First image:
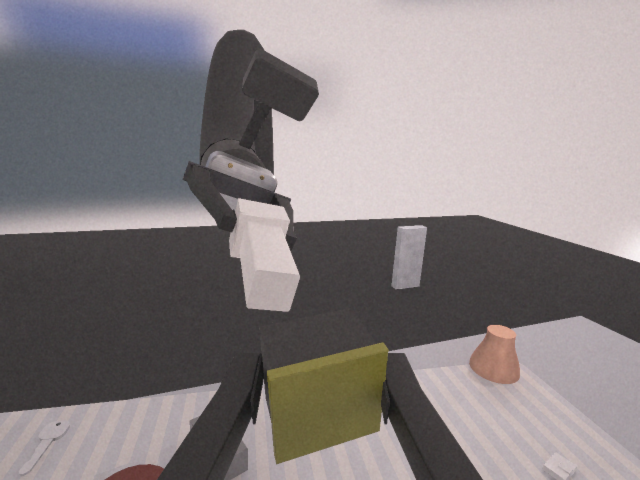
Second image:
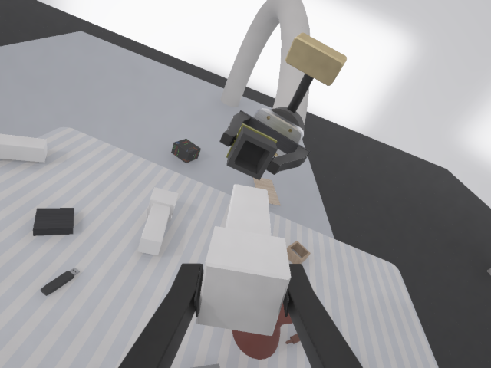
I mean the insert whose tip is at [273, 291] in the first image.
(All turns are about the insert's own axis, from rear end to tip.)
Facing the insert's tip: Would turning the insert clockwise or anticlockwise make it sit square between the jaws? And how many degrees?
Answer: clockwise, 10°
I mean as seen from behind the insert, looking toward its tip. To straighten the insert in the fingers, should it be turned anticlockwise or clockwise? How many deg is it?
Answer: anticlockwise, 10°
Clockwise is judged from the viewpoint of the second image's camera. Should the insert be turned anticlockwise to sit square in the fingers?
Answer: yes
